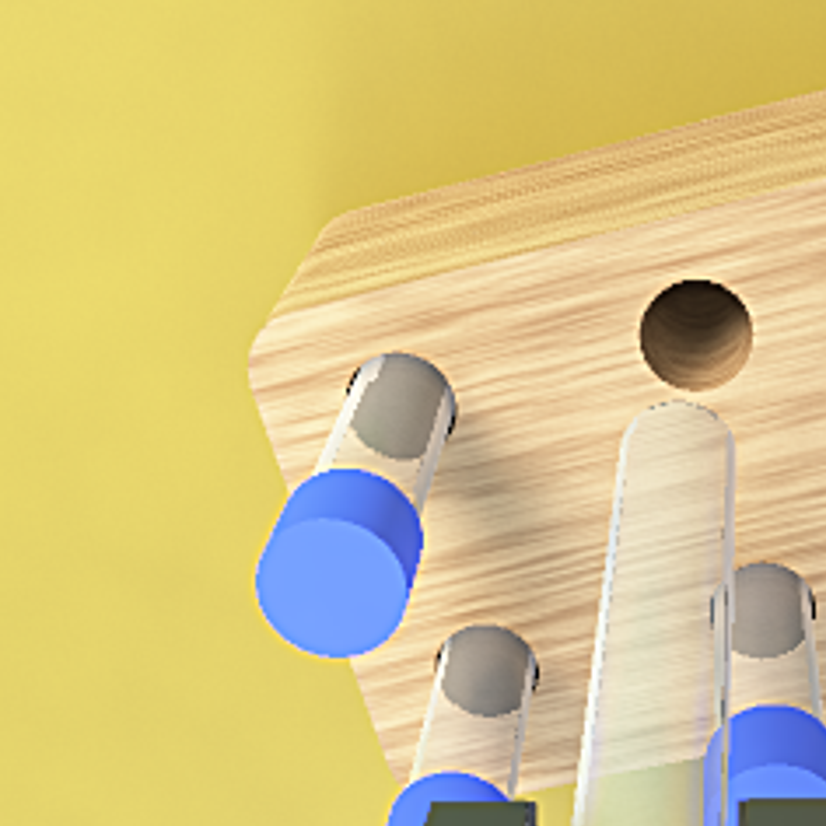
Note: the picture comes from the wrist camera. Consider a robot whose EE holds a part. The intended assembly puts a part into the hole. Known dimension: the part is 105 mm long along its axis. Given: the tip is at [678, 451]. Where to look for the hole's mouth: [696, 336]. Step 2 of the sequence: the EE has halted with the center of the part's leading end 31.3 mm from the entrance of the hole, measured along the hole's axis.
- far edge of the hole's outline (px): [695, 391]
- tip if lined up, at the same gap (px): [695, 419]
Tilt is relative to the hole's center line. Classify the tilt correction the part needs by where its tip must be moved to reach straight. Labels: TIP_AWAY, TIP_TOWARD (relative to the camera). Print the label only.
TIP_AWAY
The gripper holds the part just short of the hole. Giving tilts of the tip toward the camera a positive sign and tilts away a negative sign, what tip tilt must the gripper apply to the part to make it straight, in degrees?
-6°
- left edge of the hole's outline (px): [639, 335]
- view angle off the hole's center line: 18°
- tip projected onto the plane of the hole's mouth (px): [681, 365]
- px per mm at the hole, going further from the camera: 7.6
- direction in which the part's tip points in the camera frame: [0.05, -0.61, 0.79]
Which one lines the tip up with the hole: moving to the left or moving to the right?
right
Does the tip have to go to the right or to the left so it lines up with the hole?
right
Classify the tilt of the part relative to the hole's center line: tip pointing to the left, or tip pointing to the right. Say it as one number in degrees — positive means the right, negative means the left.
1
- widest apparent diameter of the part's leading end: 105 px
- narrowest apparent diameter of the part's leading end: 95 px
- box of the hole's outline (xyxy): [639, 279, 753, 391]
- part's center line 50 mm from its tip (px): [660, 684]
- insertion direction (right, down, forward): [0.03, -0.52, 0.85]
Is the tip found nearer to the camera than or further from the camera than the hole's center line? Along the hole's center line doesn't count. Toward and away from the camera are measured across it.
further
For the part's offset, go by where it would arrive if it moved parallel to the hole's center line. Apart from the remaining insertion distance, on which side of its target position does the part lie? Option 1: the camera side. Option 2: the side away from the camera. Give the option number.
2
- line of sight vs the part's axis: 27°
